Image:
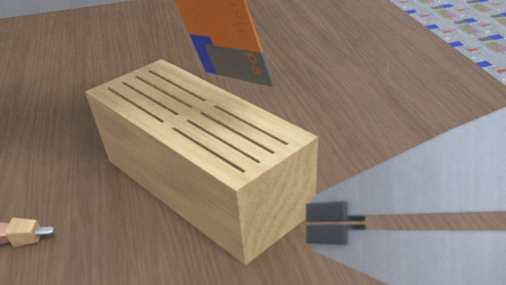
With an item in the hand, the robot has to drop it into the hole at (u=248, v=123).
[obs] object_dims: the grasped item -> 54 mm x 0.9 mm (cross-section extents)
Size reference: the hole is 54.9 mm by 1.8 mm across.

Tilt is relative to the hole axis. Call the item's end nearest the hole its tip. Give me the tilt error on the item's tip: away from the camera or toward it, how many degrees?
Toward the camera, 4°

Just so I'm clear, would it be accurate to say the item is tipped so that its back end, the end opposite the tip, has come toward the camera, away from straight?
No

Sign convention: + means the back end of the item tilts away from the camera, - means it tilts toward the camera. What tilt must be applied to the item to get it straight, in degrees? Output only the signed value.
-4

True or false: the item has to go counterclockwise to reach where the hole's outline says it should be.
True.

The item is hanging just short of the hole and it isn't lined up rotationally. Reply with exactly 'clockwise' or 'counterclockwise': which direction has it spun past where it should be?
clockwise

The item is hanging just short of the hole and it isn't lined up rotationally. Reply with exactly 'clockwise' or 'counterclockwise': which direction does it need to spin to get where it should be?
counterclockwise

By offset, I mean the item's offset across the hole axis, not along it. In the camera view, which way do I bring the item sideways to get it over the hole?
To the right

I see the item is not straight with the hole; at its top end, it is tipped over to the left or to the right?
It is tipped to the left.
